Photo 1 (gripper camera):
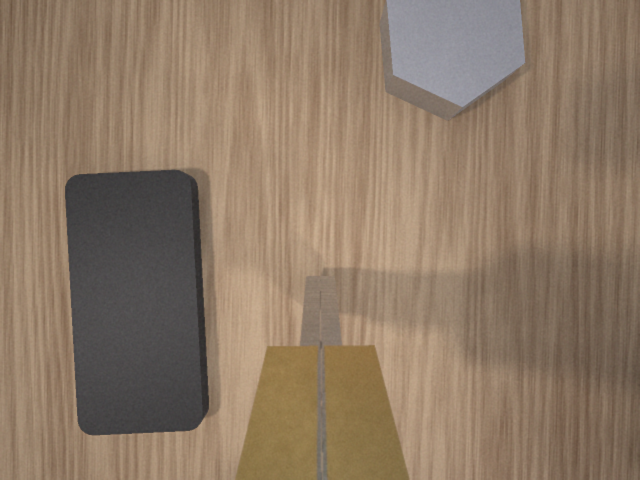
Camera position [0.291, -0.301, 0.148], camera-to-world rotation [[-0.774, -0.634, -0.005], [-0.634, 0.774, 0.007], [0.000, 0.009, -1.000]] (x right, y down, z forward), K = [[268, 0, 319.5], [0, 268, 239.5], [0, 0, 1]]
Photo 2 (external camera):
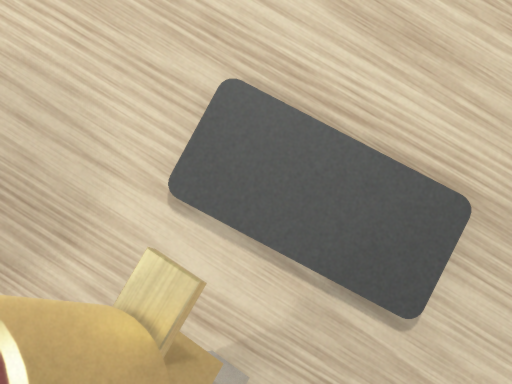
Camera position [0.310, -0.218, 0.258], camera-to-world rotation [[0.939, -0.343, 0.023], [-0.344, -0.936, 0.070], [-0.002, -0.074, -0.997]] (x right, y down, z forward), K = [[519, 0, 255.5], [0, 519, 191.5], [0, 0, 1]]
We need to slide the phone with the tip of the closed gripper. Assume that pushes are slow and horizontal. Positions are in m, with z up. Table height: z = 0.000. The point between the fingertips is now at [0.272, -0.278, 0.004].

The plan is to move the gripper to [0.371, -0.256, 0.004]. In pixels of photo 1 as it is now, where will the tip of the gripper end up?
[151, 207]

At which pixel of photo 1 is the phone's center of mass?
[139, 301]

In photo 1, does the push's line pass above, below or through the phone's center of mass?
Above it

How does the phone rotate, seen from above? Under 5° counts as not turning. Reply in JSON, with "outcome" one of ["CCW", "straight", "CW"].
{"outcome": "CCW"}

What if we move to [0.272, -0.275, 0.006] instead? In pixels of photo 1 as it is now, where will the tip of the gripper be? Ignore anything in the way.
[316, 298]

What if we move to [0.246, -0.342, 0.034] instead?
[461, 228]
